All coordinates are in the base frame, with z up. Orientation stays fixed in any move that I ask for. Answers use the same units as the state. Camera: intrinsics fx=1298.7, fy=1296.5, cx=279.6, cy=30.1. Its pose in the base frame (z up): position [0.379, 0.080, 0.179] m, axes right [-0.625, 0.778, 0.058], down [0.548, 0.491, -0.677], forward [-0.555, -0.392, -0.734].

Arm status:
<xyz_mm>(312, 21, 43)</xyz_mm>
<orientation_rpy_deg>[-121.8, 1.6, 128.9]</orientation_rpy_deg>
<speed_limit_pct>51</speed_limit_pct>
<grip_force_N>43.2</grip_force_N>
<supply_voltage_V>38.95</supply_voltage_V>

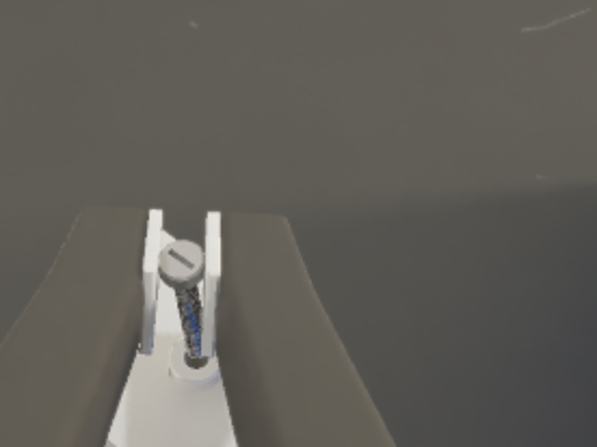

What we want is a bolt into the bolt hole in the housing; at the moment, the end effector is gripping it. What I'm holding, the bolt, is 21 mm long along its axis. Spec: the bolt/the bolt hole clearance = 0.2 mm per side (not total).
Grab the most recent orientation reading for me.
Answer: [-121.8, 1.6, 128.9]
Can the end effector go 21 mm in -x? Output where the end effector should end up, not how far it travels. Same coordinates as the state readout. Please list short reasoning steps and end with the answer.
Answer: Now at (312, 21, 43)
Move by (-21, 0, 0)
x: 312 - 21 = 291
y: 21 + 0 = 21
z: 43 + 0 = 43
So: (291, 21, 43)
